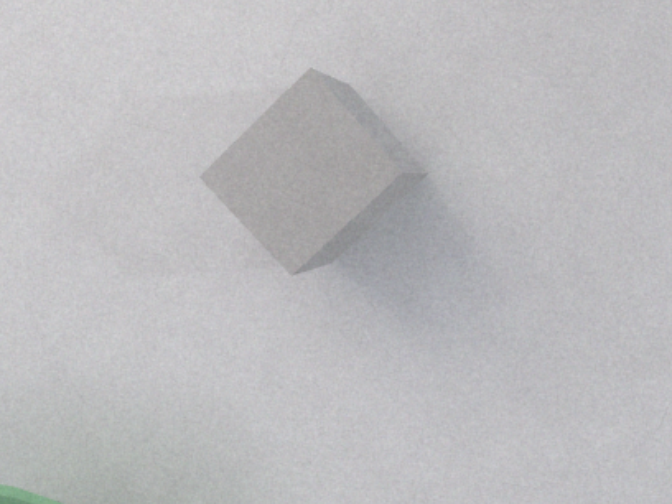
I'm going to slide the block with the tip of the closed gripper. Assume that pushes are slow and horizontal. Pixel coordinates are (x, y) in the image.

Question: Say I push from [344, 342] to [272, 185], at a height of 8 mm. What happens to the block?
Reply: It slides, and turns clockwise by about 45° (seen from above).
